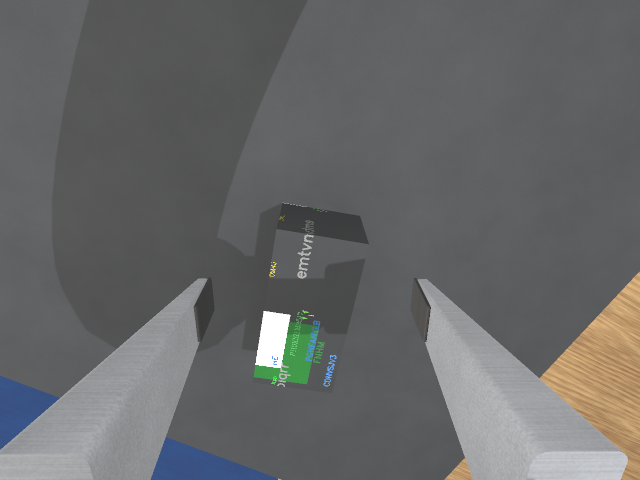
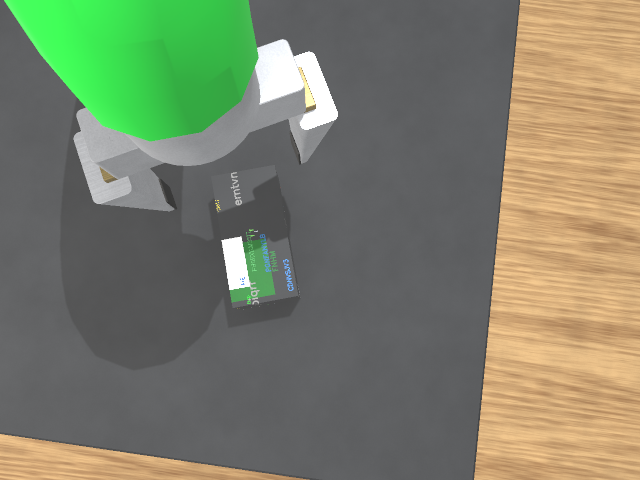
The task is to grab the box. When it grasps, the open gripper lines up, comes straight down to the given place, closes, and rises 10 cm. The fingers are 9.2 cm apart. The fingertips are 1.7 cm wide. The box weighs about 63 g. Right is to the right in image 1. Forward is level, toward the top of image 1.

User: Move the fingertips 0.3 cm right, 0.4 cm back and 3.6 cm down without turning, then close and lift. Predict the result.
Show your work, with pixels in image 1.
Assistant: Open fingertips: [234, 267] and [402, 268]
Their height above the table: 4.9 cm
Way in: clear.
Between the pads: nothing. They close 0.2 cm short of it.
Answer: The fingers miss it, and close on air.

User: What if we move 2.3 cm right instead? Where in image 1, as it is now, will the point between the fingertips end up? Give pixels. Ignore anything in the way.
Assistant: [362, 293]

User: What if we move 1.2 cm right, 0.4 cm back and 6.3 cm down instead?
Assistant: [332, 247]
